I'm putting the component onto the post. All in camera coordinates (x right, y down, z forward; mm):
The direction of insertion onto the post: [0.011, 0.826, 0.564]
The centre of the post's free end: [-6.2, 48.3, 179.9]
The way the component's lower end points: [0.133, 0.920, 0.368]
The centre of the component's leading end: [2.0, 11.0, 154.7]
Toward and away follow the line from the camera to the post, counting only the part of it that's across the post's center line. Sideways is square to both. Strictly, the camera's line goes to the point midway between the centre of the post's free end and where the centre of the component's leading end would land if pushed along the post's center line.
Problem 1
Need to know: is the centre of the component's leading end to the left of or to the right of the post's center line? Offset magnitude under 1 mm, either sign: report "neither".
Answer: right
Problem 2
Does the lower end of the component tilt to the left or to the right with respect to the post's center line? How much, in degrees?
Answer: 7° right
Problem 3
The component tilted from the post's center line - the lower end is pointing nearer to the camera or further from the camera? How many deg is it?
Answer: 13° nearer
